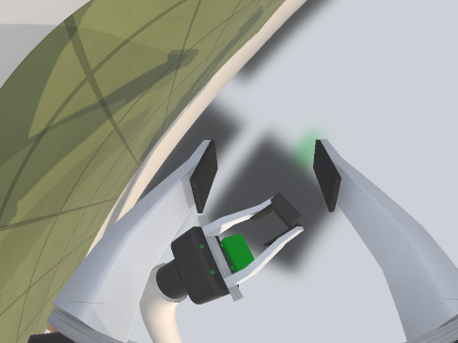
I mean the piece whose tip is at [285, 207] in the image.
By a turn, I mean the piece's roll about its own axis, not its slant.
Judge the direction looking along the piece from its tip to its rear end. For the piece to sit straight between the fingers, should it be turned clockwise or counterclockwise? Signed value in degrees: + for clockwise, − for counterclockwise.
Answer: 12.4

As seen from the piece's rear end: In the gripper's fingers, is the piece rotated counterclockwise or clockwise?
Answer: Clockwise

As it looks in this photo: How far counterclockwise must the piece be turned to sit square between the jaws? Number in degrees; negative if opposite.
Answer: -12.4
